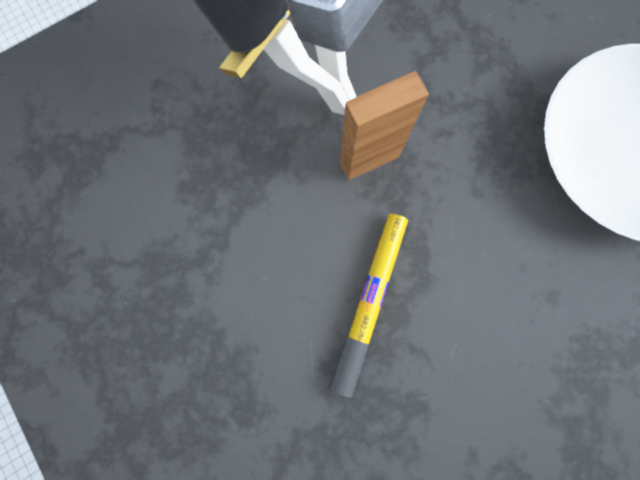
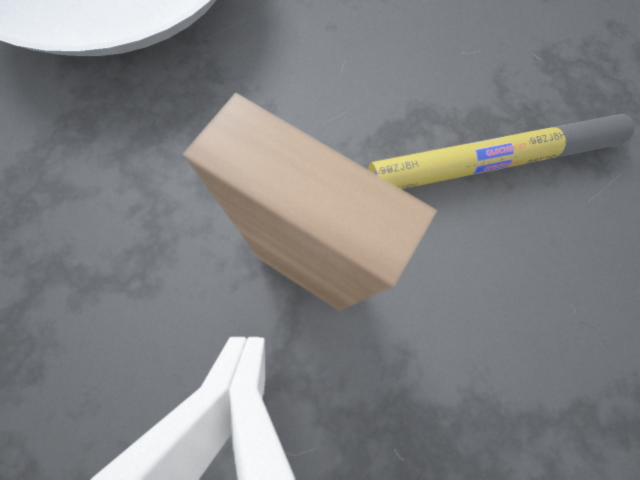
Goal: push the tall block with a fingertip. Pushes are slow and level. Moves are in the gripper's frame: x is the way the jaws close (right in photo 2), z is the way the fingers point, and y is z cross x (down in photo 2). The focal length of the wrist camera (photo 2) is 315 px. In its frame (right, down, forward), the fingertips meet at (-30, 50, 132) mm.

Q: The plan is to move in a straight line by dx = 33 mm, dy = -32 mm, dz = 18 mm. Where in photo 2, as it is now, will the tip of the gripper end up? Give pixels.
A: (327, 274)

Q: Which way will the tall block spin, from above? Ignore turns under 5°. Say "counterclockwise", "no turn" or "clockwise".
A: counterclockwise
